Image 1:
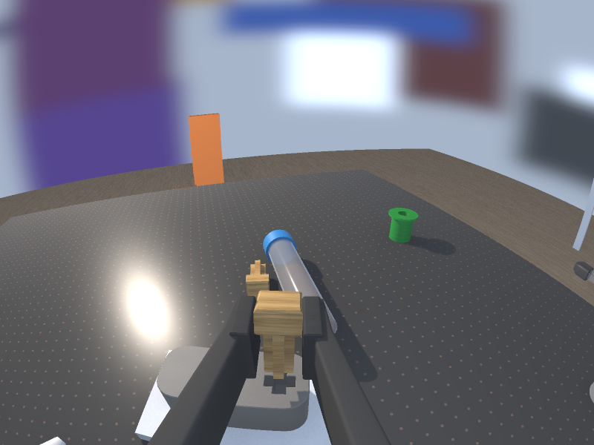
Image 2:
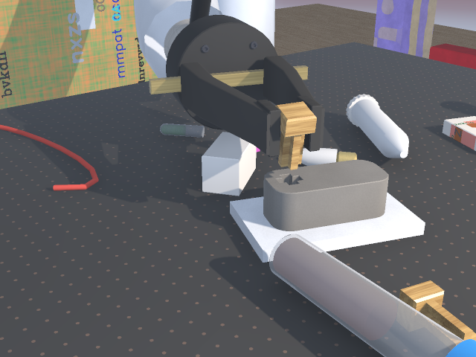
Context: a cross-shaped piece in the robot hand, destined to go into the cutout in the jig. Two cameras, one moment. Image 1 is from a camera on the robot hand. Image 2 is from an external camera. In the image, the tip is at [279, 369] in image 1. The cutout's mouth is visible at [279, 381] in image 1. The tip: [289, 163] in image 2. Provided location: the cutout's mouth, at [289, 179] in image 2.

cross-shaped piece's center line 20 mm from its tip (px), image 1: [279, 331]
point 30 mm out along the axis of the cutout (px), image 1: [276, 336]
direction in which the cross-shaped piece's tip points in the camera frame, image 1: [-0.03, 0.98, 0.22]
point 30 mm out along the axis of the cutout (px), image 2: [291, 128]
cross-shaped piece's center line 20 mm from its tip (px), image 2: [293, 132]
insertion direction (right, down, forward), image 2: [0.00, 0.91, 0.42]
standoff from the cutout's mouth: 9.5 mm
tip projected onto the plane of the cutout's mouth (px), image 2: [289, 179]
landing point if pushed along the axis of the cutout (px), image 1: [280, 381]
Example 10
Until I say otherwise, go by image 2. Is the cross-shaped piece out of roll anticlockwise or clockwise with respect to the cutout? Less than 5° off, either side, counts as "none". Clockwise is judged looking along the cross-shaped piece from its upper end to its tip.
none
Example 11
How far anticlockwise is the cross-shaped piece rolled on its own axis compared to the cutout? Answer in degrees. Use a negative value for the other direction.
+1
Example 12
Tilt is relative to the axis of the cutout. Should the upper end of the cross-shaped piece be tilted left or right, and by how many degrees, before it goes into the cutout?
Left, 3 degrees
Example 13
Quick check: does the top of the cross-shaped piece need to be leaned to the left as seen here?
Yes.
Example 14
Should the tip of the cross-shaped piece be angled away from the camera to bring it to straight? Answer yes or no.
no
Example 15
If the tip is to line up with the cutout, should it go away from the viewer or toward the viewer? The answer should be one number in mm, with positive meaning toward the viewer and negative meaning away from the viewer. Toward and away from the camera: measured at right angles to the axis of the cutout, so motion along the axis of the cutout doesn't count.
+0.3
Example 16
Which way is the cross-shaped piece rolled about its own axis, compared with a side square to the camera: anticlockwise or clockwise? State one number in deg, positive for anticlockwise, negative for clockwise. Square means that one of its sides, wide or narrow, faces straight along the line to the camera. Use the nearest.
+26
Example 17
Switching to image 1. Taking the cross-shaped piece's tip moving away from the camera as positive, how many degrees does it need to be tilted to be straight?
12°
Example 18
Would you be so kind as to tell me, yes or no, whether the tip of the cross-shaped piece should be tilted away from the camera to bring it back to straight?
Yes
